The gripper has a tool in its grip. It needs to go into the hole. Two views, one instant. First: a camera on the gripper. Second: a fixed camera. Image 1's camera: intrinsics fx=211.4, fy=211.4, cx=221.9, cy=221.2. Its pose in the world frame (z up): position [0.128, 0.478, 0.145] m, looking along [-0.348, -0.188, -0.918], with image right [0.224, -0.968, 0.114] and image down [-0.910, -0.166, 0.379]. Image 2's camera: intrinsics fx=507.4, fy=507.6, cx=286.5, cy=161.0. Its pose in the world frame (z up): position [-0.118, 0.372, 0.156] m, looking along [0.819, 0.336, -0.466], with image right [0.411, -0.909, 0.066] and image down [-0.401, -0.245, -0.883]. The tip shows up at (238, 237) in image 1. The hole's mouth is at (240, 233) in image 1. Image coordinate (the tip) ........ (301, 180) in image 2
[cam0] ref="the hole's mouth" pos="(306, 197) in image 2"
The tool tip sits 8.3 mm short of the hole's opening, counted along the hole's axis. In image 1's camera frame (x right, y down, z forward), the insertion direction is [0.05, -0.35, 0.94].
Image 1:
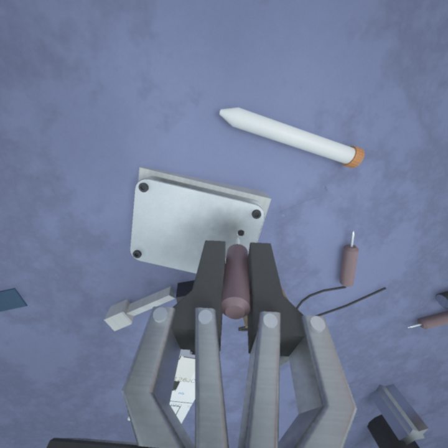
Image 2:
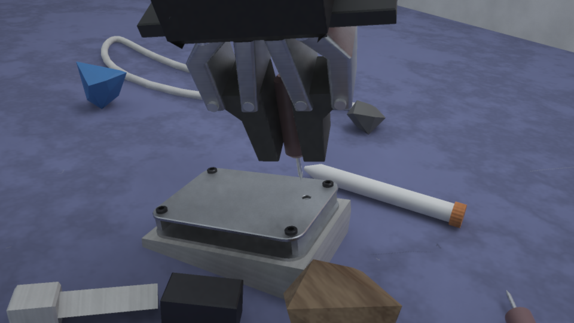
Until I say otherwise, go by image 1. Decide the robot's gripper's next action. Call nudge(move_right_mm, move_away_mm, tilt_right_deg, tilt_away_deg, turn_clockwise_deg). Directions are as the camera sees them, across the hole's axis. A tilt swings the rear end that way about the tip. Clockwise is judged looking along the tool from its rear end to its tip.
nudge(1.9, 1.2, 2, -6, 0)
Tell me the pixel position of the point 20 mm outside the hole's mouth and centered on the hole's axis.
(242, 248)
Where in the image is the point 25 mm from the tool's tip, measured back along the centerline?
(236, 263)
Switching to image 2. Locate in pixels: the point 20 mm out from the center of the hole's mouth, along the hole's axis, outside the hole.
(303, 159)
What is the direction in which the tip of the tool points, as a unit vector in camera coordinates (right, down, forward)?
[0.14, 0.87, 0.48]
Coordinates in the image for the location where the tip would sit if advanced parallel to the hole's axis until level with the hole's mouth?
(302, 196)
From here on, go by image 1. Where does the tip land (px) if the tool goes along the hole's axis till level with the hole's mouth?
(237, 231)
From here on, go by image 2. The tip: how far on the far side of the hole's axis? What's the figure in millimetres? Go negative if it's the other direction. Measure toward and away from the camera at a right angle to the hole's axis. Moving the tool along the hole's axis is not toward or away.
1
